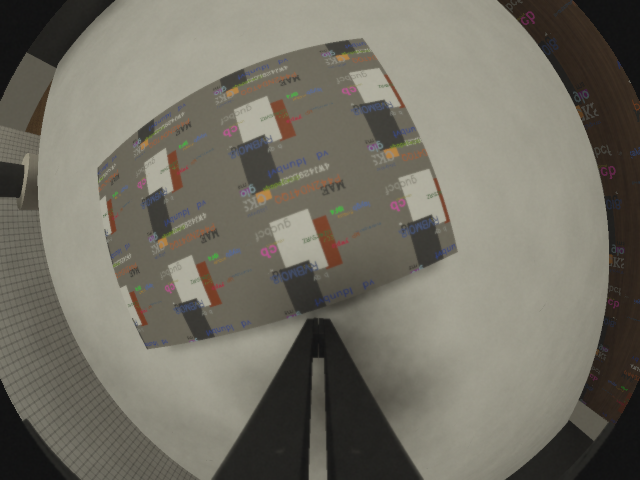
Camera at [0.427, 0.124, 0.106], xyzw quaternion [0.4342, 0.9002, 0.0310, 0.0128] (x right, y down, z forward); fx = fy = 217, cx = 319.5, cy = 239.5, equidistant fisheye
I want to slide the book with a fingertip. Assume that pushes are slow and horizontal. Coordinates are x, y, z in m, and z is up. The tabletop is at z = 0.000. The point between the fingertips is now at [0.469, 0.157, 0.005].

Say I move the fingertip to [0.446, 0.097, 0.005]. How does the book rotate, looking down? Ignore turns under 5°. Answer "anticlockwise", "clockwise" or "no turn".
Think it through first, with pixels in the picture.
The push goes from [318, 329] to [251, 221].
In the picture, it goes mostly up.
The center of mass is at [232, 193]. Projected to the push's height, it's at [236, 195].
The push's line passes through the center of mass.
Pushing up, through the center of mass, slides it with almost no turn.
Answer: no turn

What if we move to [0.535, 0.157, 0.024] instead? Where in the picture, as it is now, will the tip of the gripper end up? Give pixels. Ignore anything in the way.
[245, 415]
